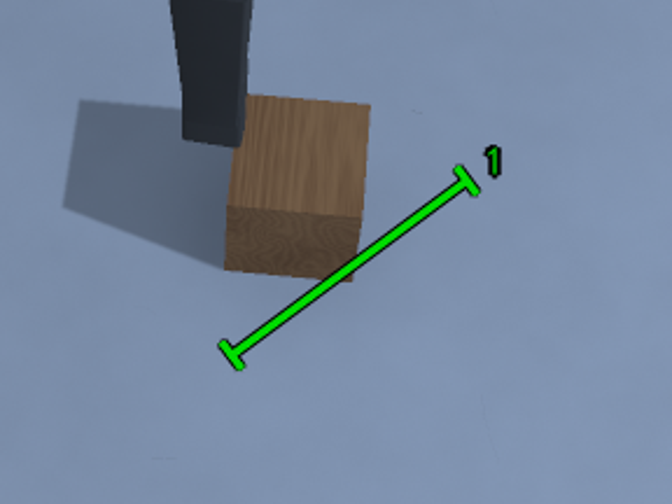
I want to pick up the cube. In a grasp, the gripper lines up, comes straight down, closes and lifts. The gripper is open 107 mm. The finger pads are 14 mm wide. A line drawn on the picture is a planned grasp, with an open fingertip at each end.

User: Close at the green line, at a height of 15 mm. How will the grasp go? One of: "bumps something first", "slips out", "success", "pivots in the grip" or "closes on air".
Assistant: slips out
